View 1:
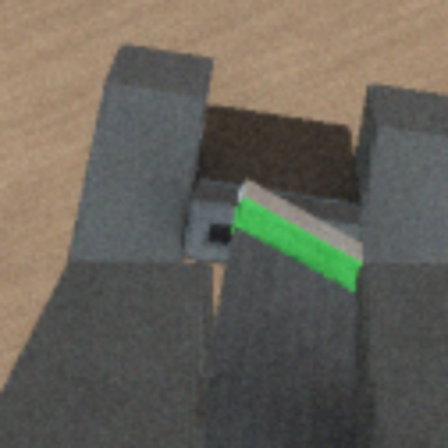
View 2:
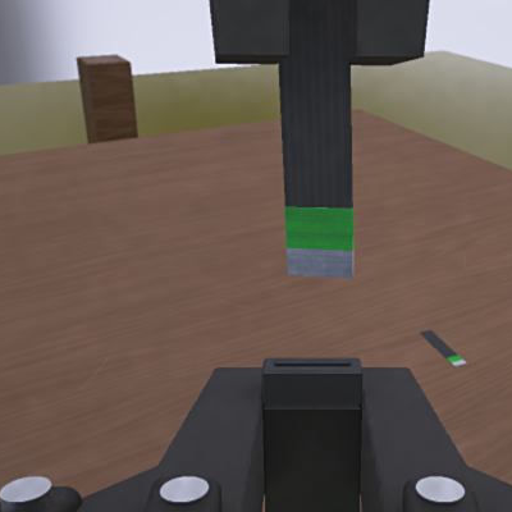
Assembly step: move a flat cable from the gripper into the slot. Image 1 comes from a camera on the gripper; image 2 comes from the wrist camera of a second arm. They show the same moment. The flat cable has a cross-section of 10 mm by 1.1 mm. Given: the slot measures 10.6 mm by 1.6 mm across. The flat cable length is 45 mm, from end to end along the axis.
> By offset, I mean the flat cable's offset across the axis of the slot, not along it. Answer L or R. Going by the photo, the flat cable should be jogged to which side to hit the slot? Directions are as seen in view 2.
L
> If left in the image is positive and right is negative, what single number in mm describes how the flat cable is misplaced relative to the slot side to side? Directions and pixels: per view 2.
-1 mm
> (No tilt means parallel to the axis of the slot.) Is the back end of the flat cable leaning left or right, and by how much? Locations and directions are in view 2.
Left, 2°
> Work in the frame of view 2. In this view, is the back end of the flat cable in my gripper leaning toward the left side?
Yes
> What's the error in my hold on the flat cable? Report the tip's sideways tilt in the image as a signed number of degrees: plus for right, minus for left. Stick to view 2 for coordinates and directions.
2°
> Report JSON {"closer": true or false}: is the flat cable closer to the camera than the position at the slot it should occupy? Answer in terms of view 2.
{"closer": false}
